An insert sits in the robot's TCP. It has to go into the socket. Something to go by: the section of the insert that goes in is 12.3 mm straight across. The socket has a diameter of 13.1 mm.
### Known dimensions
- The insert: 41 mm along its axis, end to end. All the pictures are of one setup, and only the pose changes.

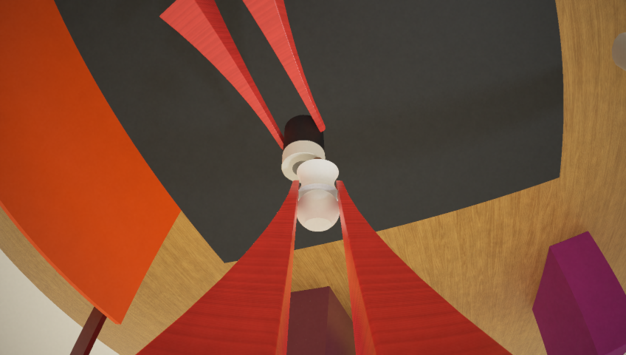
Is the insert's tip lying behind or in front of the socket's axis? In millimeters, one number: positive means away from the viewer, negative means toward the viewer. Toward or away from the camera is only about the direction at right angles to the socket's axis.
-7.7

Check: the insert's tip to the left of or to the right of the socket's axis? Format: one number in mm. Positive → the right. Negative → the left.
8.0

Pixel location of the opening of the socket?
(303, 168)

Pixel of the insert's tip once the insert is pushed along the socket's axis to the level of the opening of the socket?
(317, 158)

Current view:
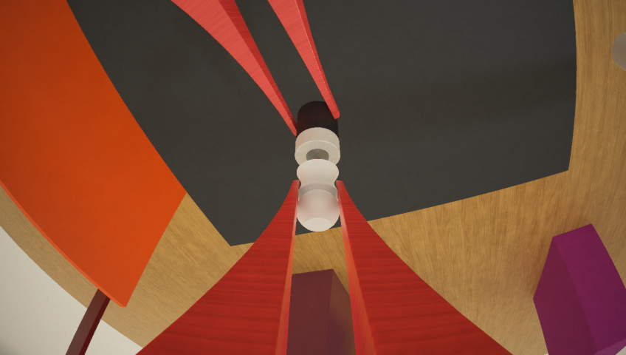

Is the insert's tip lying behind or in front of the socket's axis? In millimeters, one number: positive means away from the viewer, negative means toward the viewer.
0.0

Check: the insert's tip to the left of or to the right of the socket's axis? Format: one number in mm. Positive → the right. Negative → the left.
0.0

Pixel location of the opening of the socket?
(317, 156)

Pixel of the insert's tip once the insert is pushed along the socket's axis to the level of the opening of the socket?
(317, 156)

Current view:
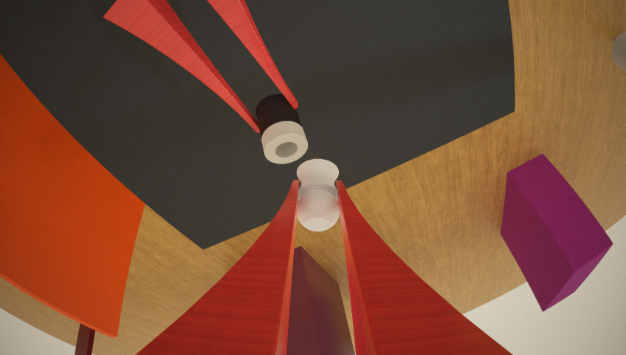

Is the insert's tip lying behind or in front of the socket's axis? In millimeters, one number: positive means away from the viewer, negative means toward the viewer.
3.3

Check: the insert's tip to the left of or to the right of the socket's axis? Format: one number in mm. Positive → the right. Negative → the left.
14.9

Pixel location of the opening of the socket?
(286, 149)

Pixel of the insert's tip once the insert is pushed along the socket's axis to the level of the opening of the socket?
(312, 145)

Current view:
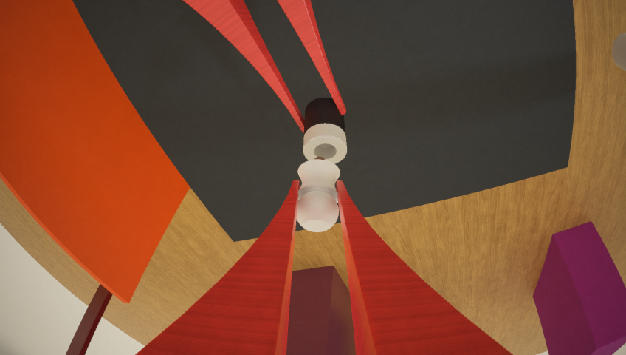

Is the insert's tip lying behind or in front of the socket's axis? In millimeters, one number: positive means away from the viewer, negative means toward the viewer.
-3.1

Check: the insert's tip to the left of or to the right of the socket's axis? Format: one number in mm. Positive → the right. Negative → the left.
-3.3

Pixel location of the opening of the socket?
(325, 151)

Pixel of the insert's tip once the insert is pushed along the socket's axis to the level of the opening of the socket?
(319, 148)

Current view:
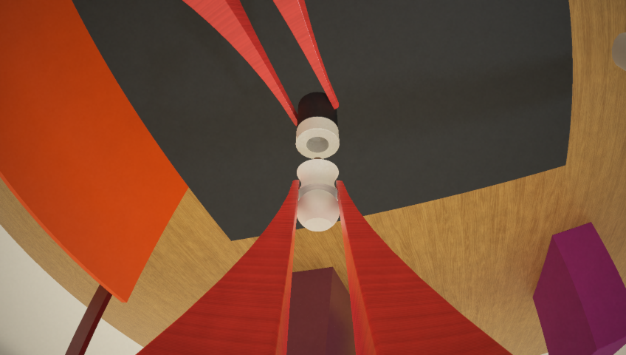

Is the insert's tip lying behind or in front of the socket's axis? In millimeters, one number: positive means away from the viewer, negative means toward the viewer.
0.0

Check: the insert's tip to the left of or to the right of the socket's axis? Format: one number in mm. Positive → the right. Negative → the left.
0.0

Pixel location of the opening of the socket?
(317, 144)

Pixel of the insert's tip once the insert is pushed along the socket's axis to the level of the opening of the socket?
(317, 144)

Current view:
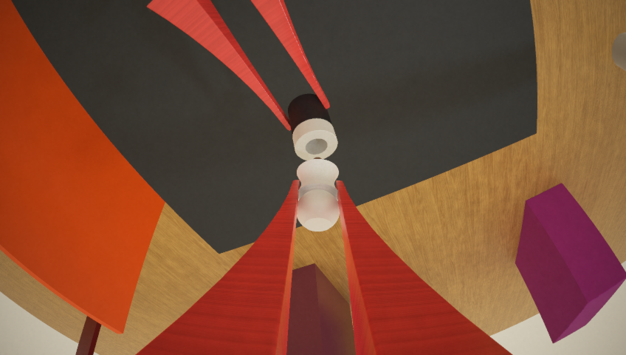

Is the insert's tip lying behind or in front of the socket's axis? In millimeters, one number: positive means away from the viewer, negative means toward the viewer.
-1.1

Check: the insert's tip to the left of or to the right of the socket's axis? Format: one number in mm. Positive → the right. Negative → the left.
-1.2

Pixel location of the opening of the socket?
(316, 146)

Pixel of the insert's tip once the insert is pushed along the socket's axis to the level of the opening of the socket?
(314, 145)
